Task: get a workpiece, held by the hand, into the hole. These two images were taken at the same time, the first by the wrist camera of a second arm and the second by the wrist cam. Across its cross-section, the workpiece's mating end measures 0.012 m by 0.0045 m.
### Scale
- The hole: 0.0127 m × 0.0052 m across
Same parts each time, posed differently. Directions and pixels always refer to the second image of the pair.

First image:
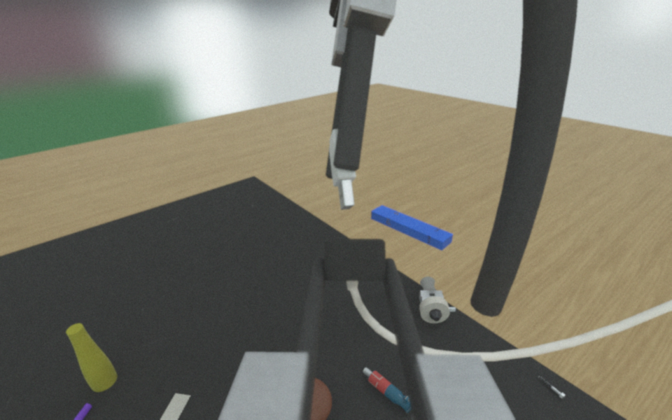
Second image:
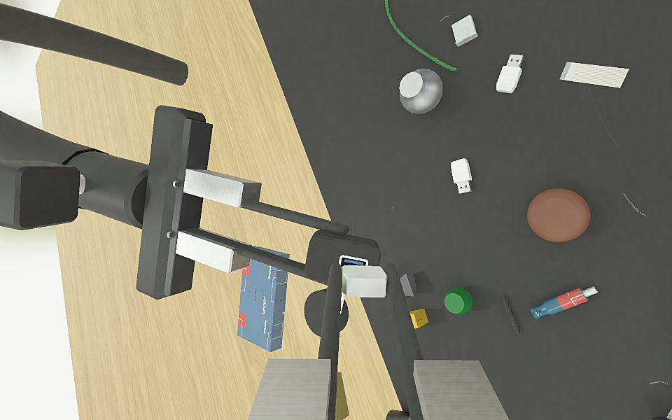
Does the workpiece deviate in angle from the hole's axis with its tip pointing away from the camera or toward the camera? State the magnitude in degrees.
Away, 7 degrees

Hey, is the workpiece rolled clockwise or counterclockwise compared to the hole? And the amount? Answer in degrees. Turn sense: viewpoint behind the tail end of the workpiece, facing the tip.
Counterclockwise, 9 degrees

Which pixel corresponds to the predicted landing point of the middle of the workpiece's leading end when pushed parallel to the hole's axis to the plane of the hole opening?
(359, 261)

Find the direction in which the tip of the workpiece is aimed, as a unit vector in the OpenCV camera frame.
[0.00, -0.02, 1.00]

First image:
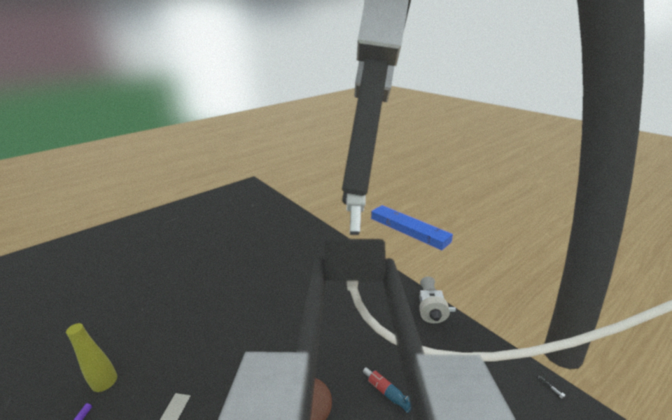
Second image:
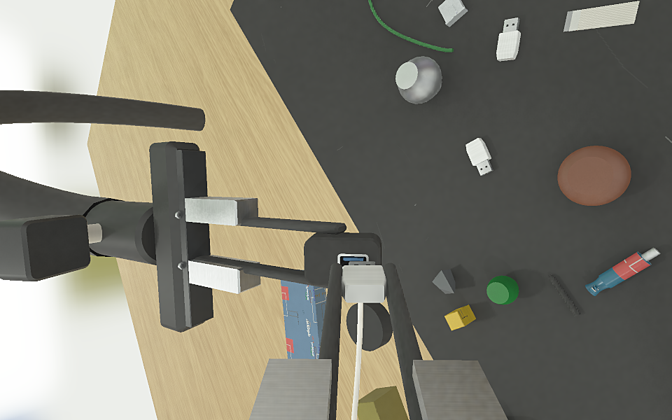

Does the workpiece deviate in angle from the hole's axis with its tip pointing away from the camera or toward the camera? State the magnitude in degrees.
0 degrees

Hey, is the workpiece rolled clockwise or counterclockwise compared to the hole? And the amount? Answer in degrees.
0 degrees

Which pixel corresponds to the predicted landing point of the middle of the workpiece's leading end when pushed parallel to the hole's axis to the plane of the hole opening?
(362, 264)

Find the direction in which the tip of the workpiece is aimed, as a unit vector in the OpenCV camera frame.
[0.04, -0.14, 0.99]

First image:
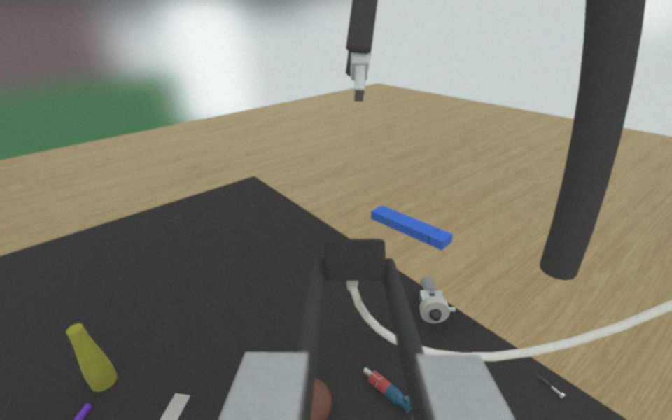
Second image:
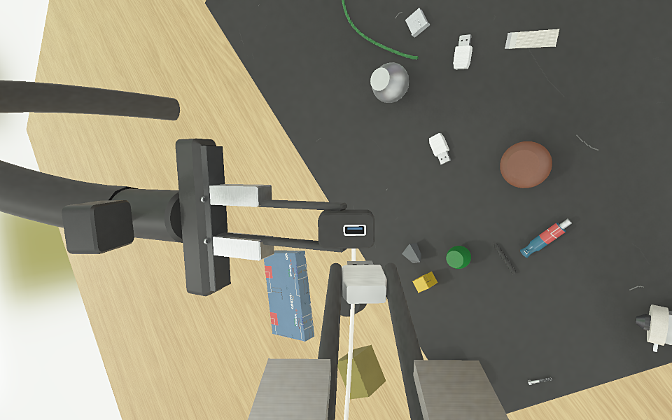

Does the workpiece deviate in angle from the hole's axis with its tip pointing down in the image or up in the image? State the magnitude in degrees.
Up, 1 degree

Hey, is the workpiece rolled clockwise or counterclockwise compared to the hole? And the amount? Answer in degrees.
0 degrees

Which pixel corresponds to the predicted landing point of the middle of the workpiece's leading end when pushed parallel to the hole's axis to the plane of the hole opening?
(356, 235)

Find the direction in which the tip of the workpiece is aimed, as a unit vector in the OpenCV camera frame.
[0.00, -0.15, 0.99]

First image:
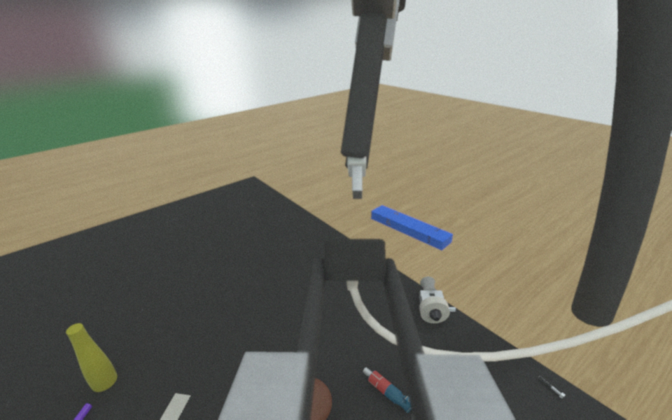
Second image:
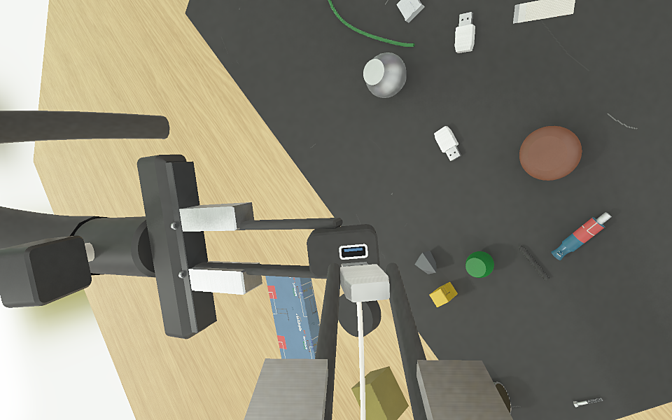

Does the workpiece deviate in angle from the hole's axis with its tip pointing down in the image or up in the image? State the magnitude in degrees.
Down, 2 degrees

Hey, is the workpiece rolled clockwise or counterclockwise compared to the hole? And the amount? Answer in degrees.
Clockwise, 3 degrees

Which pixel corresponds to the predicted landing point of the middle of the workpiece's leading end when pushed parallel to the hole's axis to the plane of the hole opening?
(353, 256)

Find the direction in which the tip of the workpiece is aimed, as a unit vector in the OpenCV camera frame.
[-0.12, -0.10, 0.99]

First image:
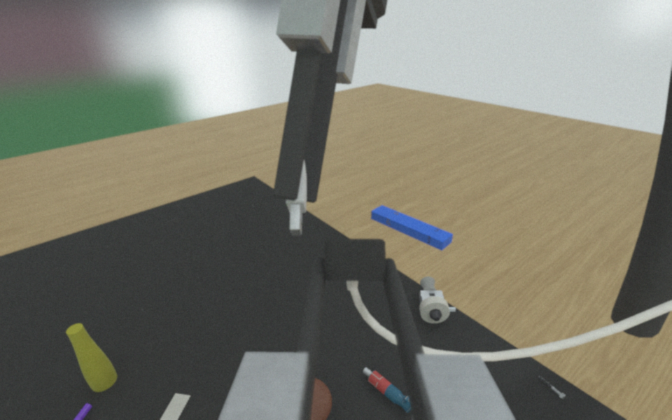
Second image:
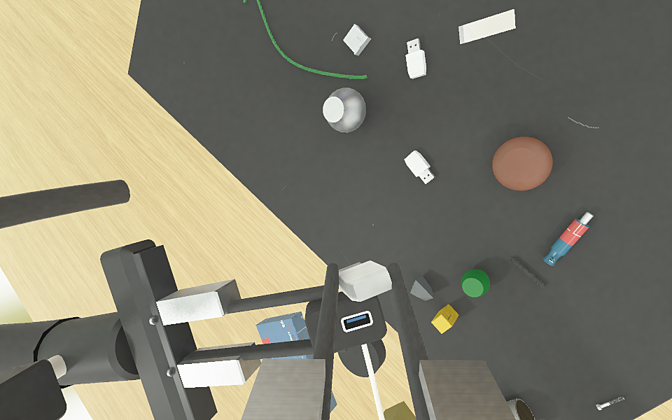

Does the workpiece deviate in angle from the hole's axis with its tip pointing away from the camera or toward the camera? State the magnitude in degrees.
Away, 1 degree

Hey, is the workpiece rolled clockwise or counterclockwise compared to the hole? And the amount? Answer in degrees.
Counterclockwise, 2 degrees

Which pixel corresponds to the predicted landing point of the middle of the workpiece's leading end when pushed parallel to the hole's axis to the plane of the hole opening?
(348, 269)

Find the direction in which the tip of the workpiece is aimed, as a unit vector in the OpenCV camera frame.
[-0.22, 0.00, 0.98]

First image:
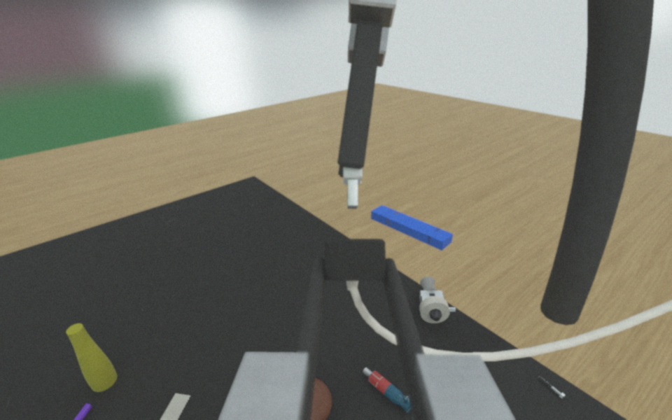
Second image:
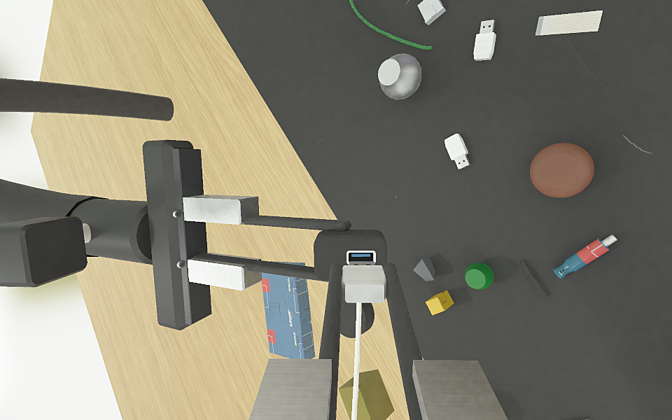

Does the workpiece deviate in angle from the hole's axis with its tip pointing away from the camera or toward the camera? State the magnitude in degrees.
0 degrees

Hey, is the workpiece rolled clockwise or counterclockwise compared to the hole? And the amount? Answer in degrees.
0 degrees

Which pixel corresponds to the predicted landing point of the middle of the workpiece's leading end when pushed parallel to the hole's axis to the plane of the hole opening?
(361, 257)

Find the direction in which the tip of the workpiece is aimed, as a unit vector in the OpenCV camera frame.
[0.04, -0.14, 0.99]
